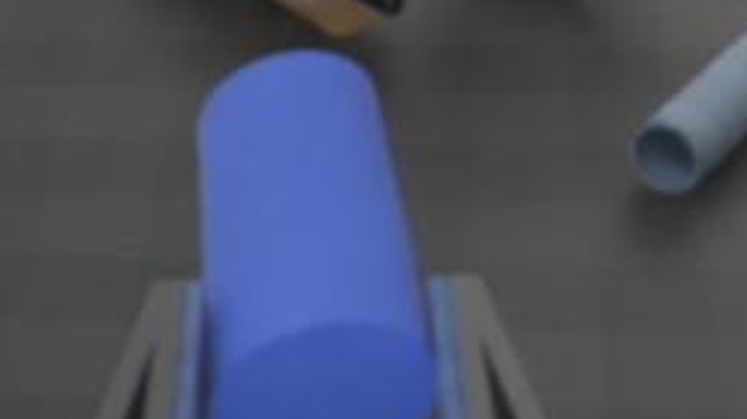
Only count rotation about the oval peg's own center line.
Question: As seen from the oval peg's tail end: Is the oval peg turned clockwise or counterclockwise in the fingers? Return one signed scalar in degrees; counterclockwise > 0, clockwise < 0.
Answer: 16.3
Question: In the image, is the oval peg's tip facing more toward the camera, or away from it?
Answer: away
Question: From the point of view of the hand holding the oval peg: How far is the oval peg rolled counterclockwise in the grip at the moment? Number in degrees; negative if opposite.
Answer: 16.3
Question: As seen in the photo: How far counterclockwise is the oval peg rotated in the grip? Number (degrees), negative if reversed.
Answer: 16.3
